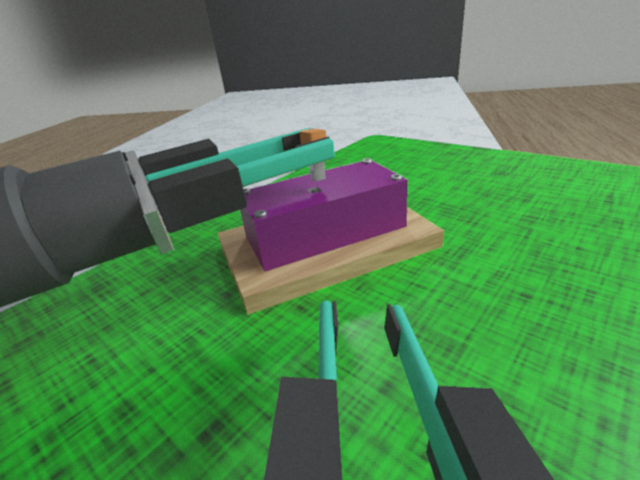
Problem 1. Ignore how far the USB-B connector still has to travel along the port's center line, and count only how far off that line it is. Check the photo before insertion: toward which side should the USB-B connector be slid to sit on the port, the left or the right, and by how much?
The left, 3 mm

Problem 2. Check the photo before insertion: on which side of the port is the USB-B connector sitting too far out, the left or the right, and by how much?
The right, 3 mm

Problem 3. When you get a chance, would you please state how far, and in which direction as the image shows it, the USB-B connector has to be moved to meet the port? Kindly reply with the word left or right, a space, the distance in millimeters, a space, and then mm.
left 3 mm

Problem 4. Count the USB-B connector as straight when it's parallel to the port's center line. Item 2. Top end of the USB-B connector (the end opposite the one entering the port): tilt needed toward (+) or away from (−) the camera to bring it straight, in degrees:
7.9°

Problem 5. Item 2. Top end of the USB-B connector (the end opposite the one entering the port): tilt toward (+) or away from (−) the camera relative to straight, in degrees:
-7.9°

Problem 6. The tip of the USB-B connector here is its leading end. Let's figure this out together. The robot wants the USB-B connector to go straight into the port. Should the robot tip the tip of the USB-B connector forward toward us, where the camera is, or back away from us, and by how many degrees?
Back away from us, 7.9 degrees.
